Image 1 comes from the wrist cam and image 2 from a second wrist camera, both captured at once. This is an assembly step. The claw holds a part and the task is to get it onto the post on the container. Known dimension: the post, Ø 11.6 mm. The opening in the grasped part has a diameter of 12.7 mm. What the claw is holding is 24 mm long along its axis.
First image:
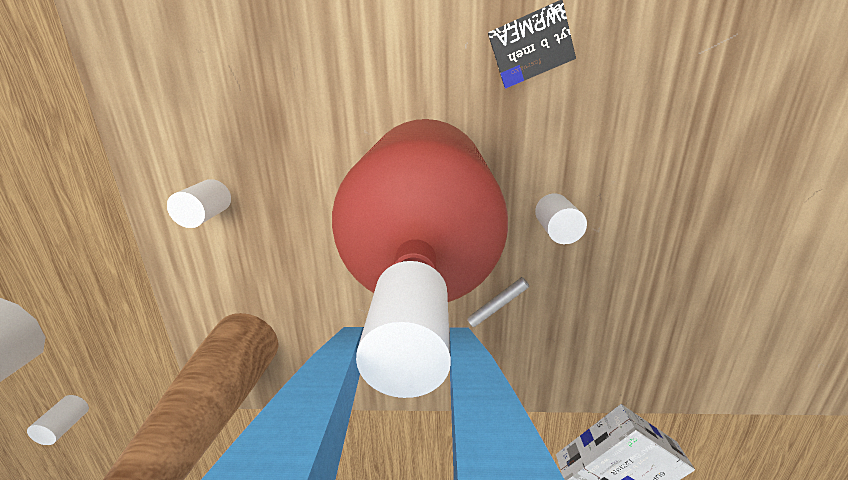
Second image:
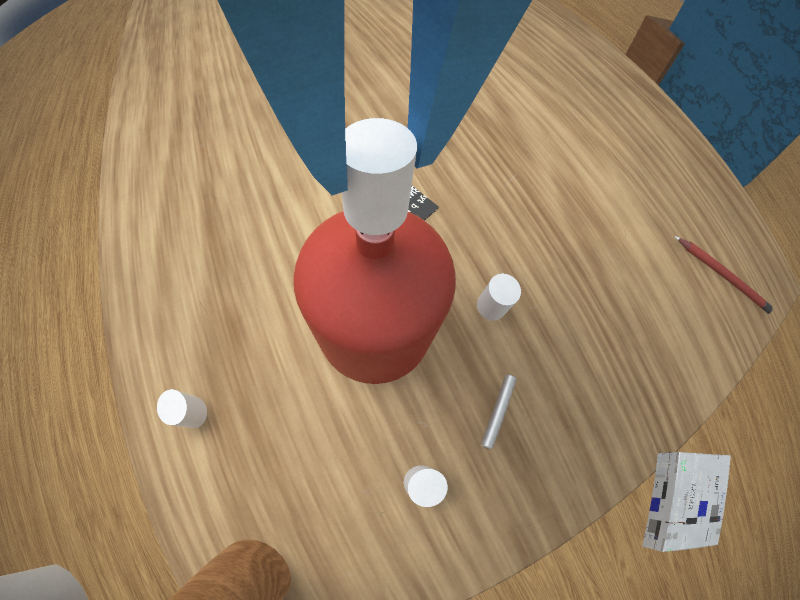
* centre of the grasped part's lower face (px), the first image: (411, 292)
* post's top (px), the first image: (413, 273)
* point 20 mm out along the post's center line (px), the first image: (408, 317)
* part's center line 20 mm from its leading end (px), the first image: (405, 346)
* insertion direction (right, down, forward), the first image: [0.03, -0.39, 0.92]
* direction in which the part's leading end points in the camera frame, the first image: [0.03, -0.39, 0.92]
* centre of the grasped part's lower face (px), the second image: (375, 208)
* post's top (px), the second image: (375, 226)
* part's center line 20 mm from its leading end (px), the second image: (376, 157)
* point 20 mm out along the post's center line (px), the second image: (375, 182)
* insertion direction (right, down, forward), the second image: [-0.05, 0.36, 0.93]
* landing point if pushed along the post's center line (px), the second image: (375, 226)
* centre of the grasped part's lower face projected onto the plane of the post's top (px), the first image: (413, 274)
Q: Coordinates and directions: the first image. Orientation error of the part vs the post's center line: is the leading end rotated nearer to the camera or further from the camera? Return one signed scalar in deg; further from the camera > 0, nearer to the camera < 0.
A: 0
